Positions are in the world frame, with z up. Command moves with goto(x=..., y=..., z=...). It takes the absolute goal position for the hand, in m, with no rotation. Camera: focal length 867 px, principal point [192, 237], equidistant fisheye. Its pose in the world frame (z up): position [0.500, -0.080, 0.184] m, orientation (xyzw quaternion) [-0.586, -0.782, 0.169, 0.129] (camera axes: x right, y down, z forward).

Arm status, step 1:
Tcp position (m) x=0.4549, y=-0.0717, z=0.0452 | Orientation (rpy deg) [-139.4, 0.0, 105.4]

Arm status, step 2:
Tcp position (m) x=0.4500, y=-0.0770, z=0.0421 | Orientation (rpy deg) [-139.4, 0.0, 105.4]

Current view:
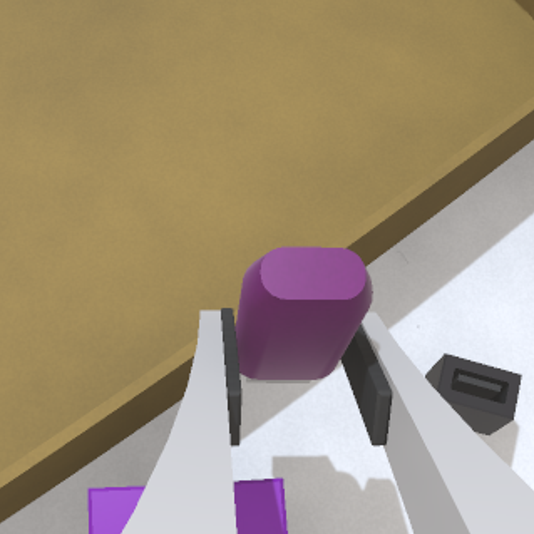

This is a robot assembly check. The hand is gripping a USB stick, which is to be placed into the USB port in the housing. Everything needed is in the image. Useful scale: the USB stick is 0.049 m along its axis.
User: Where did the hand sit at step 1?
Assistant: x=0.4549, y=-0.0717, z=0.0452
